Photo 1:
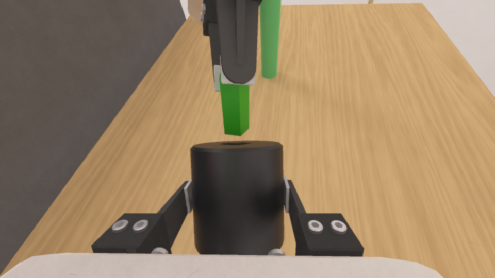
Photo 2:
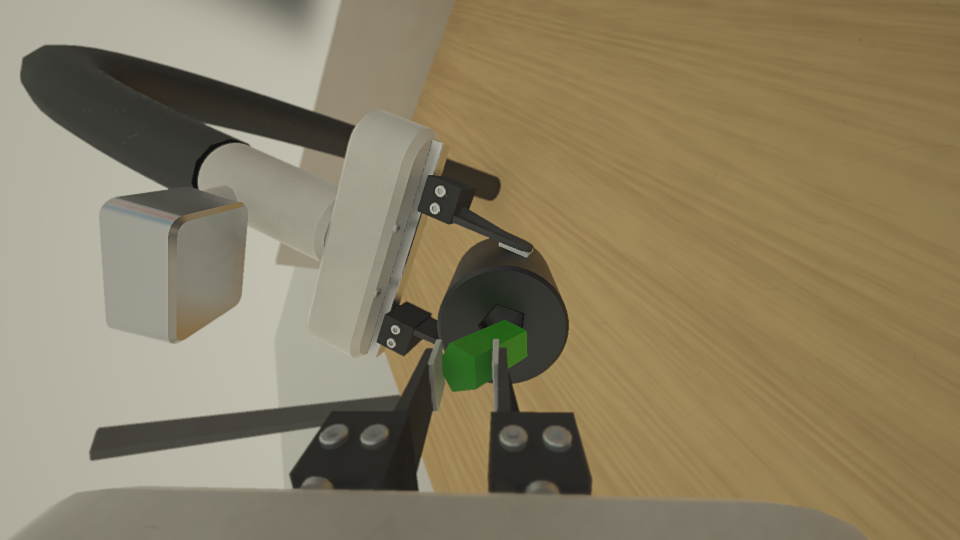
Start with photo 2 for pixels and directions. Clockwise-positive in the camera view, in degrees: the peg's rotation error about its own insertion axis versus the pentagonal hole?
-8°

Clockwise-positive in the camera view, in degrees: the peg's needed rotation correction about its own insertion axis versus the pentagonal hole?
8°

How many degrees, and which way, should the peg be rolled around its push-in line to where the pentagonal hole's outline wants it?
8° clockwise.

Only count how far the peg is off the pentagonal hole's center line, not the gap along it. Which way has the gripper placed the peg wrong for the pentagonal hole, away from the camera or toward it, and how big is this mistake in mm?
Away from the camera, 1.5 mm.

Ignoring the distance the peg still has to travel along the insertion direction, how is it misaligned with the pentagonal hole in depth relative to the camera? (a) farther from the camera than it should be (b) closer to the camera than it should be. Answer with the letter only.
a

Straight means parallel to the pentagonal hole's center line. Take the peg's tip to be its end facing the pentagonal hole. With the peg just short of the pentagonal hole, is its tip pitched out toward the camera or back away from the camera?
Back away from the camera

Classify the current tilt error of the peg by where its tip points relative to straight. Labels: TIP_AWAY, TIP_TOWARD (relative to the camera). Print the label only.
TIP_AWAY

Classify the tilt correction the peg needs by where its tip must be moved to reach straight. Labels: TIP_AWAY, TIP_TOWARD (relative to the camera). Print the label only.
TIP_TOWARD

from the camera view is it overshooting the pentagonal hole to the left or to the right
to the right

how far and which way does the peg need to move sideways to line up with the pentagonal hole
2.7 mm left

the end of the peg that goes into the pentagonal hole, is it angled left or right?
right

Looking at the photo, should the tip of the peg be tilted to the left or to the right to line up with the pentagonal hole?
To the left.

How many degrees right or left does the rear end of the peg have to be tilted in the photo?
31° right.
